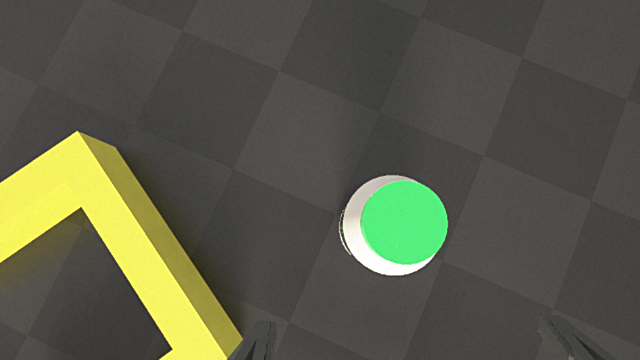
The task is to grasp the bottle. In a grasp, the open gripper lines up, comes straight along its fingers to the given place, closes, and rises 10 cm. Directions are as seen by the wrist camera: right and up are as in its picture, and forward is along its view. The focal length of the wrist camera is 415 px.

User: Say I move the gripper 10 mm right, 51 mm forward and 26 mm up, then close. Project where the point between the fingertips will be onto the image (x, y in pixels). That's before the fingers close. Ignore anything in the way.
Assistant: (406, 222)

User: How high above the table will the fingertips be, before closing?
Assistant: 40 mm

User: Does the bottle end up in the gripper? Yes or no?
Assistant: Yes

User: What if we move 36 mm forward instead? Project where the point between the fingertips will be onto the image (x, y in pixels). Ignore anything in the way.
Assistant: (387, 293)

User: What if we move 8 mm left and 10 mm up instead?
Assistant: (382, 292)

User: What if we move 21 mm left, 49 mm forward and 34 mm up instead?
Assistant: (333, 203)
